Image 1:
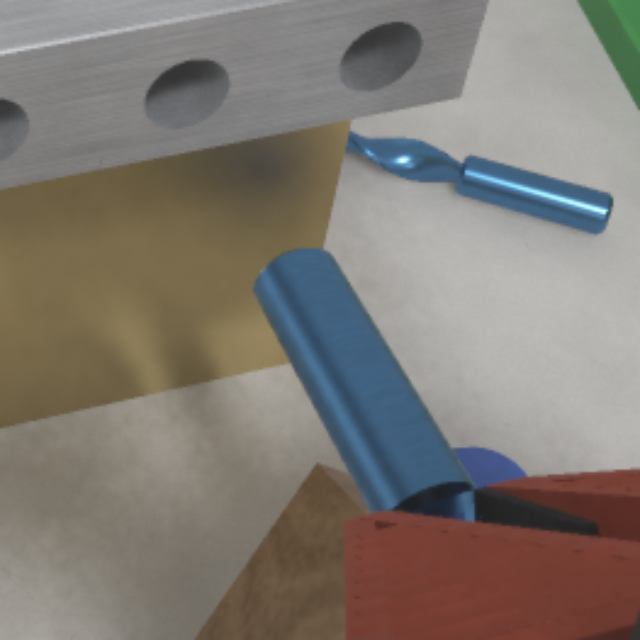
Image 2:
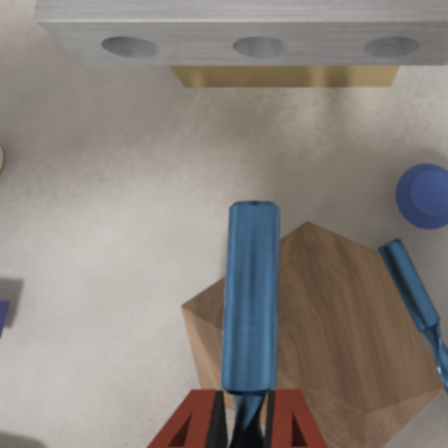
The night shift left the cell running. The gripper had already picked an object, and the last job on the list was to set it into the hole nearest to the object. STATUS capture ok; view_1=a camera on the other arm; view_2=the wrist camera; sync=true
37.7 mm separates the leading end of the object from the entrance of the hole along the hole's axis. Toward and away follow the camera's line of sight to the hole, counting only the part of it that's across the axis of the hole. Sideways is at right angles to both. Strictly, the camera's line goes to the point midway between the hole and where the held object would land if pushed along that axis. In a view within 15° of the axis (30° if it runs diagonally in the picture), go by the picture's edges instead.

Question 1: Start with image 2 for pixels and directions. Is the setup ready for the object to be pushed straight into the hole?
Yes. It's lined up and straight, so push it straight in.

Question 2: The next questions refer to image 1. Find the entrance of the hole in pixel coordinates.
[187, 94]

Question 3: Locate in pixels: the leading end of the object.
[291, 271]

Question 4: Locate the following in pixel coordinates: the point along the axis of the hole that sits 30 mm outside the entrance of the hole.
[267, 234]

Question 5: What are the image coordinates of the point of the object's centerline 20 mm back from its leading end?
[361, 395]

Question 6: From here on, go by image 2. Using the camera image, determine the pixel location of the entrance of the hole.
[261, 47]

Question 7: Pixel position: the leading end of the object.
[255, 202]

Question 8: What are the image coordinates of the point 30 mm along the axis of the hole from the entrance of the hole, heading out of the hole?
[257, 169]

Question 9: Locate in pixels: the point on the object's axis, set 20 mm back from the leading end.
[251, 299]

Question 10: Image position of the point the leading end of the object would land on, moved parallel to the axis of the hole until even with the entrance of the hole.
[260, 46]

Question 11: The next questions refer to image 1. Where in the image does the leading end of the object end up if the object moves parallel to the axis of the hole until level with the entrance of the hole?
[186, 90]
